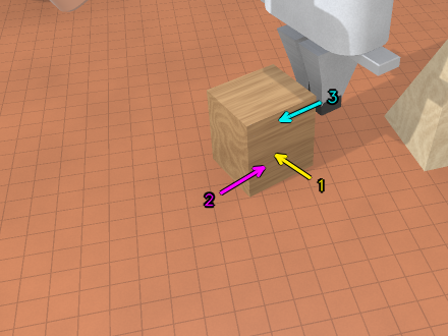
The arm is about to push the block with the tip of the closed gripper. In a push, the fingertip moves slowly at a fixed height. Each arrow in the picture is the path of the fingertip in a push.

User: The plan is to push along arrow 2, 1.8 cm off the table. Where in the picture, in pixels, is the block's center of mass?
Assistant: [261, 129]

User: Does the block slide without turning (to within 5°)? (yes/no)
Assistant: no
